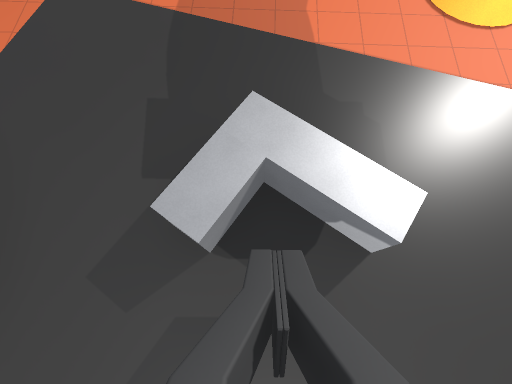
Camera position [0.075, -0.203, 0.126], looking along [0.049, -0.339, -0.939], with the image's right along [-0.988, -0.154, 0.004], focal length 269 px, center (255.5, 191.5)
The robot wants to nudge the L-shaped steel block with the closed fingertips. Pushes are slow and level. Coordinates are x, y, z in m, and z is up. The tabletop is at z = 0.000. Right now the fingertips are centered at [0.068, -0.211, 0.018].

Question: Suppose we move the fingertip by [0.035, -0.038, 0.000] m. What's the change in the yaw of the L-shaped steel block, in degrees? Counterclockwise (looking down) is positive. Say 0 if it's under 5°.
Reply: -36

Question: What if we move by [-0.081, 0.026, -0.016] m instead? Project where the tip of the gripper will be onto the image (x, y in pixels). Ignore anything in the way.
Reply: [468, 377]

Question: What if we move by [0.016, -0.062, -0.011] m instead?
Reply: [257, 141]

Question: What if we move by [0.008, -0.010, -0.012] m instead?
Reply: [257, 246]

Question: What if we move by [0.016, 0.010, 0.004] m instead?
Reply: [228, 292]

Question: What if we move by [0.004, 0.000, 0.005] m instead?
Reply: [265, 269]
